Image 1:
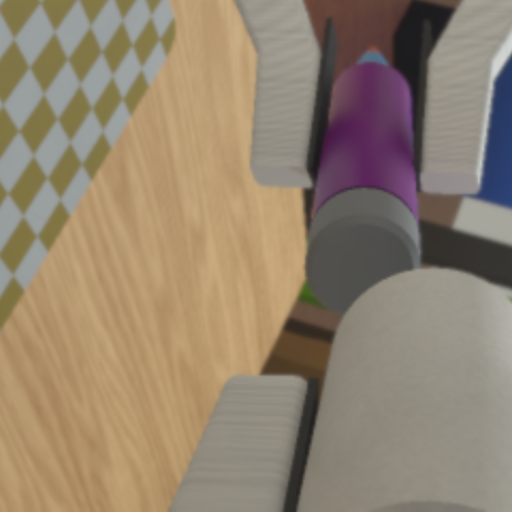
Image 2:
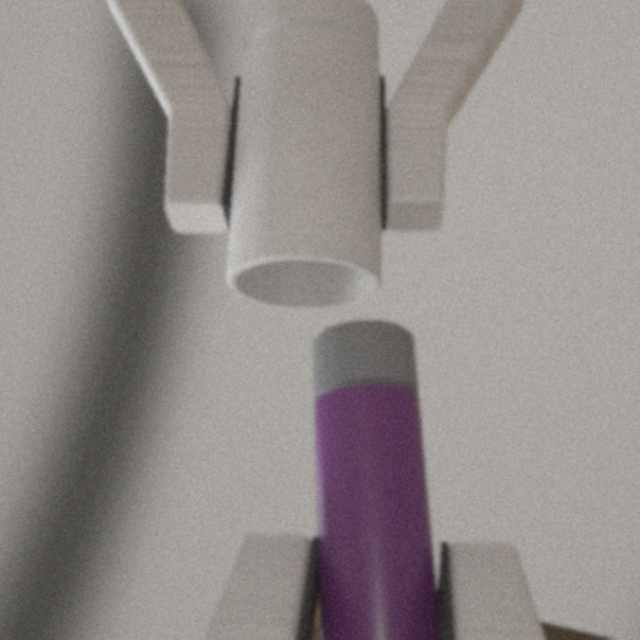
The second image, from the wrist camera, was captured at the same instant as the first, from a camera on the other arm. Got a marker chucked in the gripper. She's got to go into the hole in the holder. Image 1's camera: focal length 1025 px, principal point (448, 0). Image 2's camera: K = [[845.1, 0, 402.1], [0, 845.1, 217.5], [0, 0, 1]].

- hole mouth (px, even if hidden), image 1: (433, 362)
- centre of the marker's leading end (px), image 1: (362, 270)
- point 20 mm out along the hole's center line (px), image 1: (435, 290)
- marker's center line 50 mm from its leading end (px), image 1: (368, 134)
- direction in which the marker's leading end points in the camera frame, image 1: [0.06, 0.25, -0.97]
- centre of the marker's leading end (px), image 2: (362, 336)
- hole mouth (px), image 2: (304, 285)
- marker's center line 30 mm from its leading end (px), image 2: (375, 537)
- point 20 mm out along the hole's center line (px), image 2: (301, 402)
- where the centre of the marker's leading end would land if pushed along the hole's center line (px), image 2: (362, 270)
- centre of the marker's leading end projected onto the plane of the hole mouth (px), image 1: (355, 309)

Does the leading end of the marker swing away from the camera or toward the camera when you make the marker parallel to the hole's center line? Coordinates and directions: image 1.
toward

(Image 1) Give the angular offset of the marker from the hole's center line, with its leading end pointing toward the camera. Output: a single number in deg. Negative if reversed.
-4

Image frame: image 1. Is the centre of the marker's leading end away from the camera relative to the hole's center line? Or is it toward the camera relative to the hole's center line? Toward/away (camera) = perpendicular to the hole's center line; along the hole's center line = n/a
toward

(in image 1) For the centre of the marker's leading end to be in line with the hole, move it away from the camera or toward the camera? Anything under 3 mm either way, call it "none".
away

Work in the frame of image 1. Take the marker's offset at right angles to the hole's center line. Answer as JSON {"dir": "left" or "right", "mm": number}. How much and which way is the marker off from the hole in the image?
{"dir": "left", "mm": 10.6}

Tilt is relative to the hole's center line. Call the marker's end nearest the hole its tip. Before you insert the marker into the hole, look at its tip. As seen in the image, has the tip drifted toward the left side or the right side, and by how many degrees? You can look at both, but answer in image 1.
The right side, 4 degrees

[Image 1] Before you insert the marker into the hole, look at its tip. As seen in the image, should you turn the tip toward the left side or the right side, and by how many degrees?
The left side, 4 degrees

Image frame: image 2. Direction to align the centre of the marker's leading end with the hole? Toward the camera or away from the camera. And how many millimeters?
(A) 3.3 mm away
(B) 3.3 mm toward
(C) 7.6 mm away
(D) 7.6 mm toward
C

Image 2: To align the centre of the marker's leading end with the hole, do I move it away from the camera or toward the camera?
away
